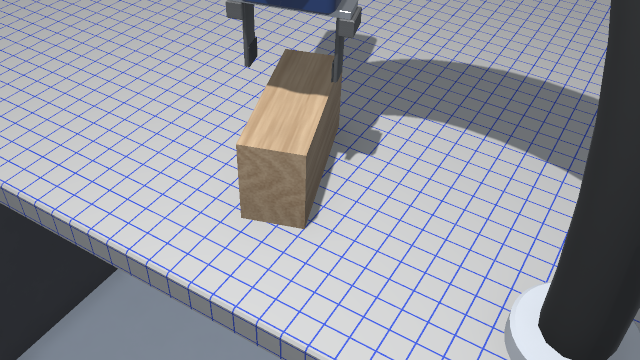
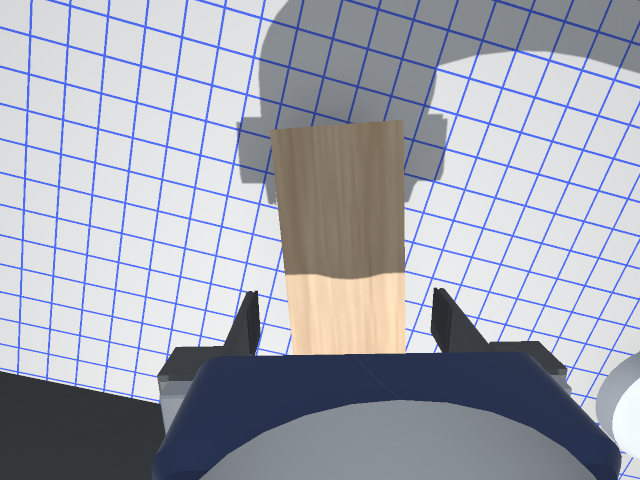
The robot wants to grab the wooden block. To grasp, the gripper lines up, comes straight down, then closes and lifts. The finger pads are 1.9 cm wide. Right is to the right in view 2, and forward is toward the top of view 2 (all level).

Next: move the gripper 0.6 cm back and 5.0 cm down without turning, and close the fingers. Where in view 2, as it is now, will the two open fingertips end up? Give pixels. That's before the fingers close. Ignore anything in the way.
(273, 277) and (402, 275)

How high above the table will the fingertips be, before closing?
5.3 cm

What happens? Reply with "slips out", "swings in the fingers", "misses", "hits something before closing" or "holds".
holds

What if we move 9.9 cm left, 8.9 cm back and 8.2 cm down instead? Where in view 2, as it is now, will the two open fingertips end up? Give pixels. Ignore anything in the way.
(136, 376) and (238, 374)
